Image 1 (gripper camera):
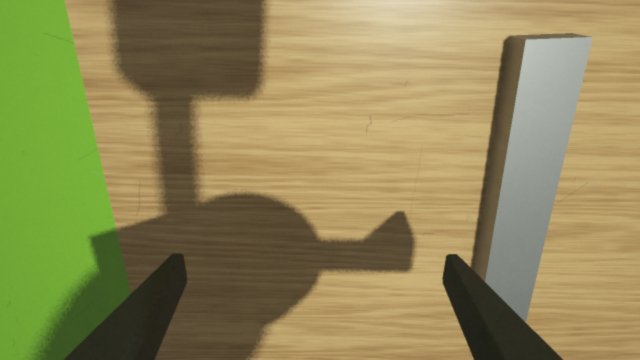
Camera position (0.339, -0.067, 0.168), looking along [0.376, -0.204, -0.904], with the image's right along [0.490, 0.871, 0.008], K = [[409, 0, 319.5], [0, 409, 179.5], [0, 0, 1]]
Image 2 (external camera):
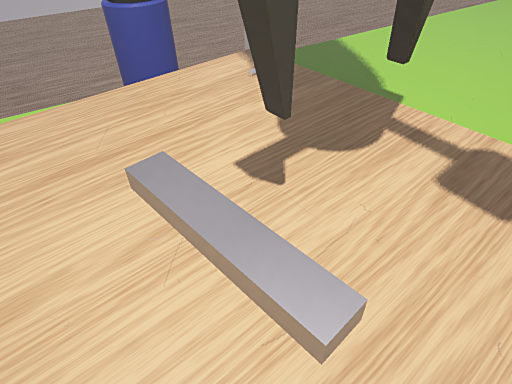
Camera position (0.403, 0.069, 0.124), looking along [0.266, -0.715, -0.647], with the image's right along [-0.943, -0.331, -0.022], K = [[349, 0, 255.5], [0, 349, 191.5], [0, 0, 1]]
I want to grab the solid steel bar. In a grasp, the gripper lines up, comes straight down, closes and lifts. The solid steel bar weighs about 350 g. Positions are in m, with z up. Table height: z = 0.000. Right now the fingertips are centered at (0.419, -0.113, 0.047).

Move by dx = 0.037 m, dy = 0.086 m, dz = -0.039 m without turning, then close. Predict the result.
It's held firmly, and lifts cleanly.

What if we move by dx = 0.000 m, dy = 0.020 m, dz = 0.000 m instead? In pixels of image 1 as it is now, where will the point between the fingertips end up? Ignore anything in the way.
(364, 244)
